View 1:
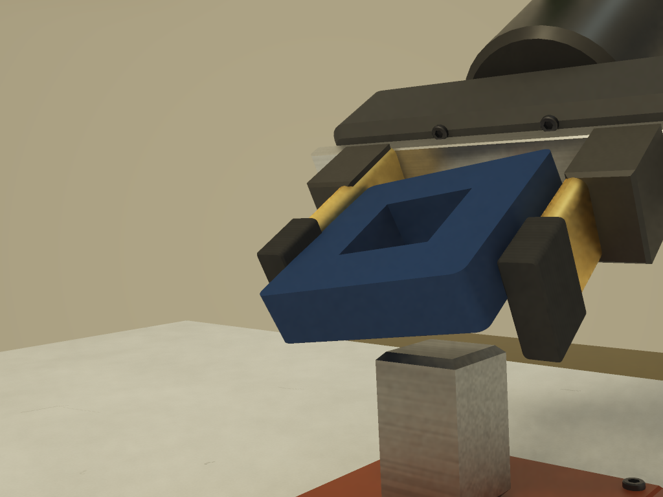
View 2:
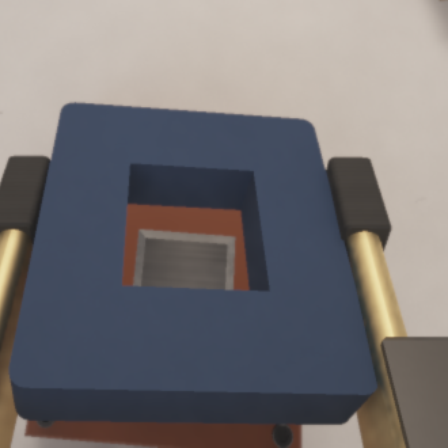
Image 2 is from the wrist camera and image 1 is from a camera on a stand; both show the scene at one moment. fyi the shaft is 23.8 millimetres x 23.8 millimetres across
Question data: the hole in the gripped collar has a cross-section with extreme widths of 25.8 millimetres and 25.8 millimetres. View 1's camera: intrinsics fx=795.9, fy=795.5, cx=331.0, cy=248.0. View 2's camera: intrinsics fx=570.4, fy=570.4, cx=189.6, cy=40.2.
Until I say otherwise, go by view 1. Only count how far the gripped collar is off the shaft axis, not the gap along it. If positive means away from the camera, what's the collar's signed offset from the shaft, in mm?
-3.6 mm
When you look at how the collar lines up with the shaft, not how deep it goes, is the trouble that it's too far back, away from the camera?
No
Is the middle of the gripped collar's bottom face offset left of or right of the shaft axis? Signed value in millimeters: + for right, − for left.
-2.5
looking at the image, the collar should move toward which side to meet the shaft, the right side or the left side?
the right side
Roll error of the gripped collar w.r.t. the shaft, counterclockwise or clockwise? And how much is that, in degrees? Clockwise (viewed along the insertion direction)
4° counterclockwise
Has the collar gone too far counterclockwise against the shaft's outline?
Yes
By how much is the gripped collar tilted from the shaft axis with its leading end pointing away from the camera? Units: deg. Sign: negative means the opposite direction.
20
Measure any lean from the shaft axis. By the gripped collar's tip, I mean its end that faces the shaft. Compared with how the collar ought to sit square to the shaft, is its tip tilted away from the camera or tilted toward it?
Away from the camera
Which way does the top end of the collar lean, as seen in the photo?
Left
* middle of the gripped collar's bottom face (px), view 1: (427, 270)
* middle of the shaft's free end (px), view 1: (440, 348)
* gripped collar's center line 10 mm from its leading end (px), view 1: (412, 236)
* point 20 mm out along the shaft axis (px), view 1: (437, 270)
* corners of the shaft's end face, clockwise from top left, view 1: (386, 351), (430, 338), (494, 345), (452, 359)
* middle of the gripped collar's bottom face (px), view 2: (184, 261)
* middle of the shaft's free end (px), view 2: (183, 285)
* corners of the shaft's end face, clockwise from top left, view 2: (145, 237), (227, 244), (223, 336), (136, 328)
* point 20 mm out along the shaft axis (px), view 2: (183, 284)
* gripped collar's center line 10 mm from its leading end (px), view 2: (191, 234)
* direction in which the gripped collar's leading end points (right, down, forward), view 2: [-0.13, 0.76, 0.63]
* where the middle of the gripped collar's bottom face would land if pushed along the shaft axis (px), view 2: (184, 265)
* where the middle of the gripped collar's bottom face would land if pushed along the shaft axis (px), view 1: (430, 351)
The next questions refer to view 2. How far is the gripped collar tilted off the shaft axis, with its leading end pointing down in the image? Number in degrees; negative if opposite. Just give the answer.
26
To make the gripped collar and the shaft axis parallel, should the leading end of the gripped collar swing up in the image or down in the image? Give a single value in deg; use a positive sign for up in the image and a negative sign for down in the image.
26
